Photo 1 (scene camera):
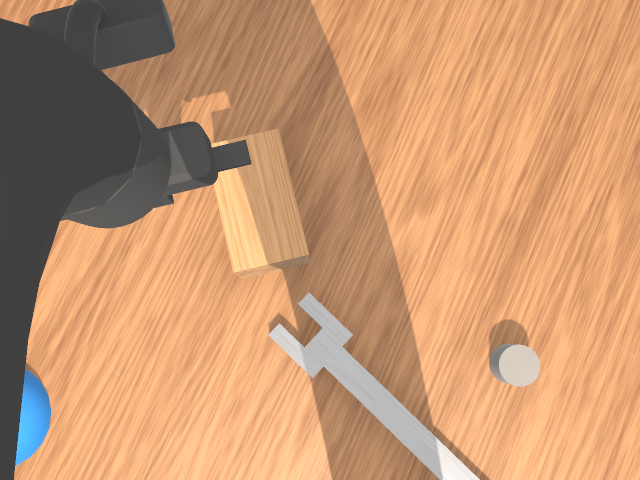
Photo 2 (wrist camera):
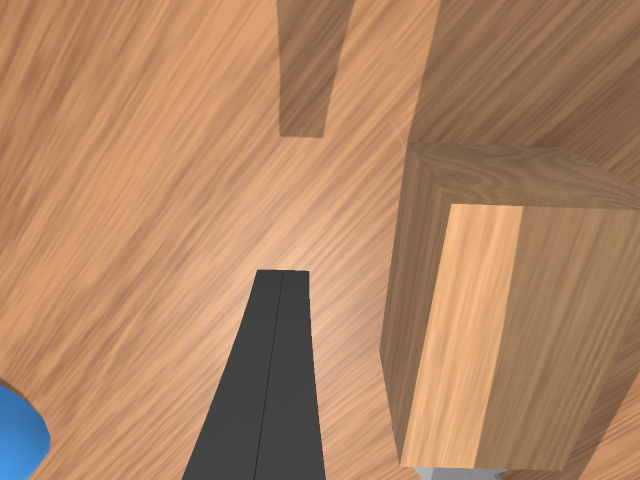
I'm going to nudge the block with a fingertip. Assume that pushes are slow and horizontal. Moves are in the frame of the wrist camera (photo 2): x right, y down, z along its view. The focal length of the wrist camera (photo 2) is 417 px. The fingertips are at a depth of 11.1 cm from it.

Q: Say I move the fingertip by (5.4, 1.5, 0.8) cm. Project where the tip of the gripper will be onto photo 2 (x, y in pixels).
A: (475, 327)

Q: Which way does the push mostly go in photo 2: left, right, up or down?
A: right

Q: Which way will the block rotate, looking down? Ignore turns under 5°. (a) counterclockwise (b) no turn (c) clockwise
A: b
